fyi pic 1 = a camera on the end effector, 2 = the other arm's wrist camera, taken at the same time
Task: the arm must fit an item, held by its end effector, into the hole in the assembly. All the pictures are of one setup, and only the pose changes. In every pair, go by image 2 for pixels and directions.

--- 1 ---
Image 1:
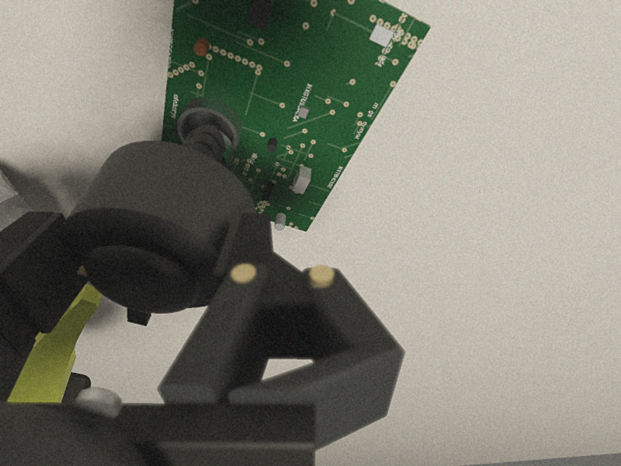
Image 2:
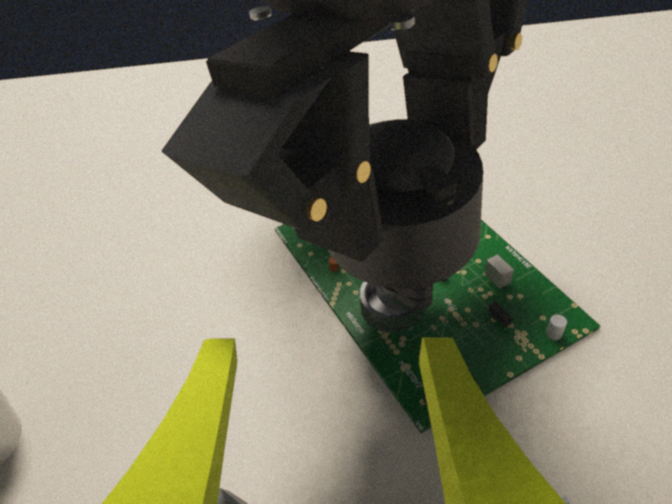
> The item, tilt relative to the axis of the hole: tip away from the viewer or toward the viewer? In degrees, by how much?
3° away
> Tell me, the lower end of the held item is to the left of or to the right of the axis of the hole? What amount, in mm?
3 mm right
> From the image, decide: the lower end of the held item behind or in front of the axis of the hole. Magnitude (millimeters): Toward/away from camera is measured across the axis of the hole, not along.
1 mm in front
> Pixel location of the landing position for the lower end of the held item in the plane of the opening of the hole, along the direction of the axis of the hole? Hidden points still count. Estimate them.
(401, 295)
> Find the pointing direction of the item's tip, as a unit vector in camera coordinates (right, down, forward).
[0.09, 0.66, 0.75]
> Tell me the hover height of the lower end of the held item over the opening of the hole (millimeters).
2

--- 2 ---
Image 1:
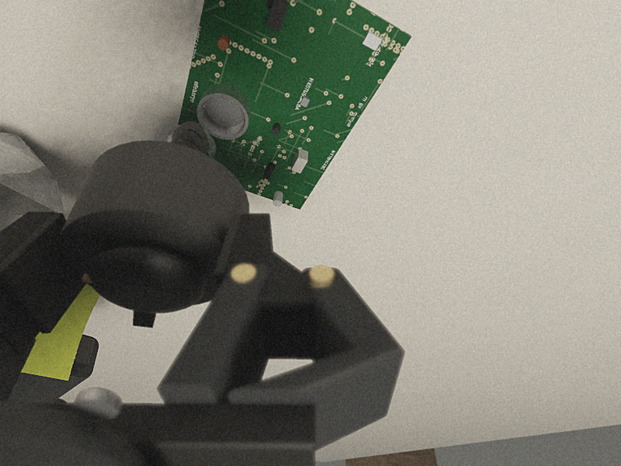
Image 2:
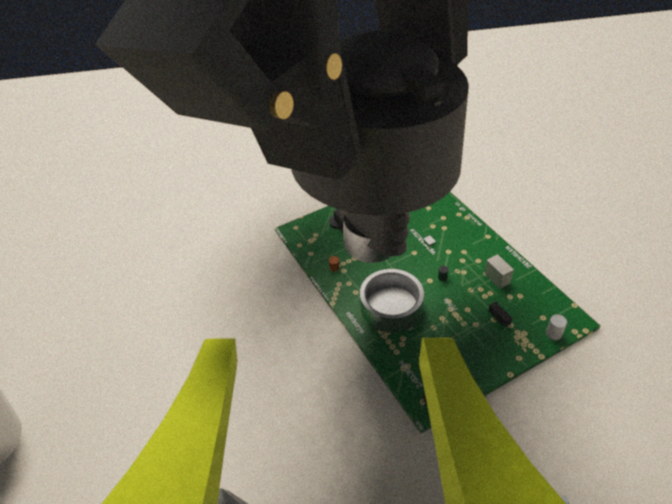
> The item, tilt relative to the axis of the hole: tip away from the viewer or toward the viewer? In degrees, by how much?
2° toward
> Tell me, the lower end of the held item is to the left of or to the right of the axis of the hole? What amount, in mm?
7 mm left
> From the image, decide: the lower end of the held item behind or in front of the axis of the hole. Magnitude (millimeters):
2 mm in front
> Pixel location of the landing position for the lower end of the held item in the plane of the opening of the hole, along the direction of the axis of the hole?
(372, 297)
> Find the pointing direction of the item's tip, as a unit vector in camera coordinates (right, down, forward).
[0.01, 0.72, 0.70]
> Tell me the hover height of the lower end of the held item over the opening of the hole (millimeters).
26

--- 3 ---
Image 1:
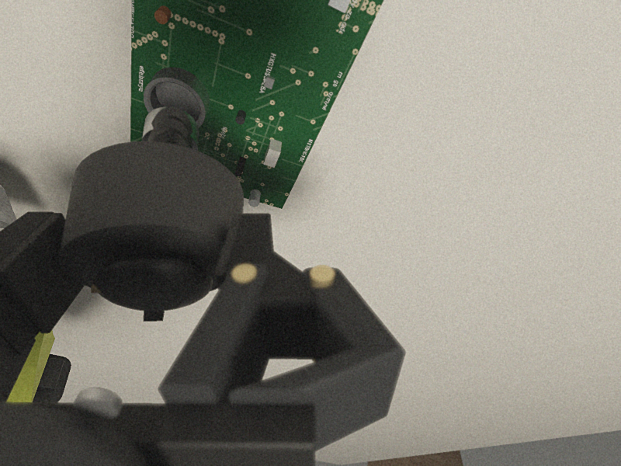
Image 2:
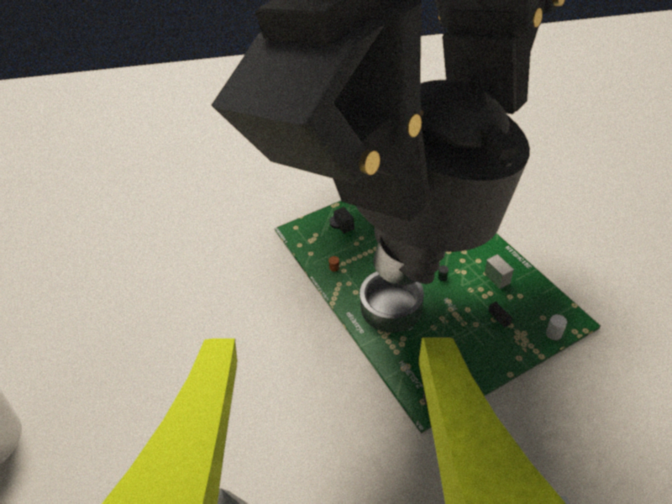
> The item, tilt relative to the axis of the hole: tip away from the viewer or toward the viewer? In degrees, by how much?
2° toward
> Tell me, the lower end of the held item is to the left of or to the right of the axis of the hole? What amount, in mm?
2 mm right
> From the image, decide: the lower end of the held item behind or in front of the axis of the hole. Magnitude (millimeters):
2 mm behind
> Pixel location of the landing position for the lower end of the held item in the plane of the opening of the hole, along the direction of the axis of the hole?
(397, 289)
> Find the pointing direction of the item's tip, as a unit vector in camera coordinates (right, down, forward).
[-0.18, 0.69, 0.71]
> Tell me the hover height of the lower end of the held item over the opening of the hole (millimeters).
12

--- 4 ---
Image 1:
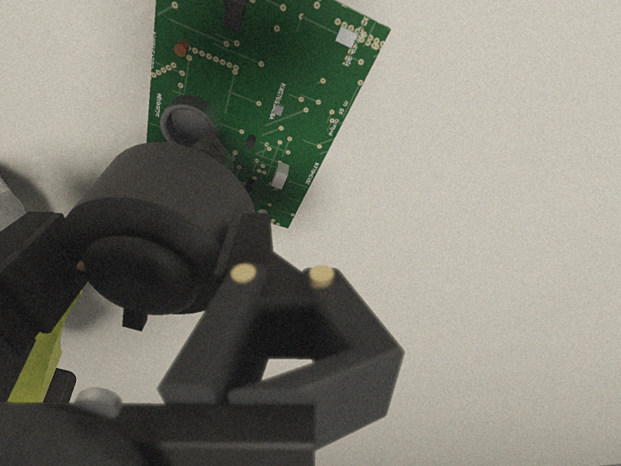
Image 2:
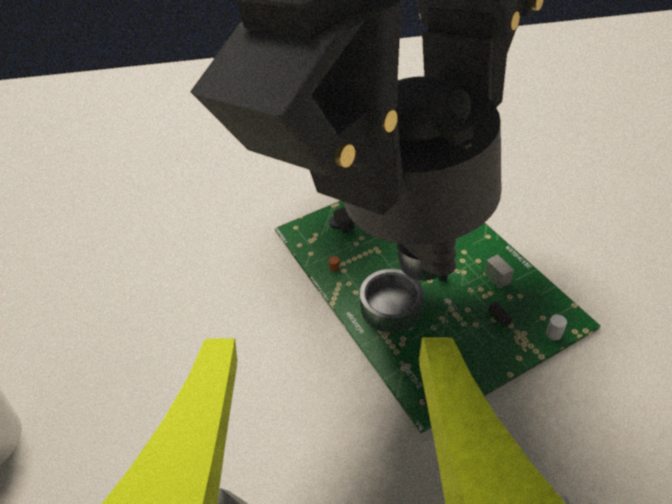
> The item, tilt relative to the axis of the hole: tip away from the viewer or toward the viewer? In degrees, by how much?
1° toward
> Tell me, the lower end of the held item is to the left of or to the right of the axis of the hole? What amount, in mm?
10 mm right
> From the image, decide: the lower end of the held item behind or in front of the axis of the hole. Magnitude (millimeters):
5 mm behind
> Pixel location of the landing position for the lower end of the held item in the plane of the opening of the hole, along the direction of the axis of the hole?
(422, 282)
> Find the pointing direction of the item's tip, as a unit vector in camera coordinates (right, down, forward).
[0.14, 0.70, 0.70]
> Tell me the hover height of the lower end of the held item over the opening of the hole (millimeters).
10

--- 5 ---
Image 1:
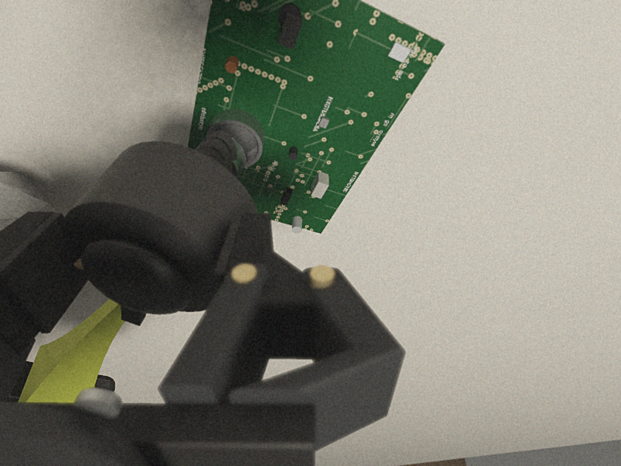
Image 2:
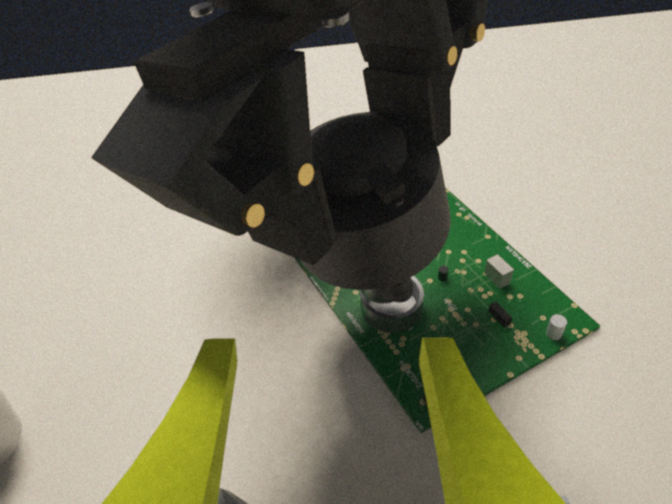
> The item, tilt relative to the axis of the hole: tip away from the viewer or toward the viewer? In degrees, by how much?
7° away
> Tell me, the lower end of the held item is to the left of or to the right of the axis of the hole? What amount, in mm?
2 mm left
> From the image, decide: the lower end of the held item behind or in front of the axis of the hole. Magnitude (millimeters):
1 mm in front
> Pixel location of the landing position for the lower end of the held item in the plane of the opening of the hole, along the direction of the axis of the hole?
(385, 295)
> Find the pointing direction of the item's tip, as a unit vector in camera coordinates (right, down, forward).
[0.21, 0.59, 0.78]
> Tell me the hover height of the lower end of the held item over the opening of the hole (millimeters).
7
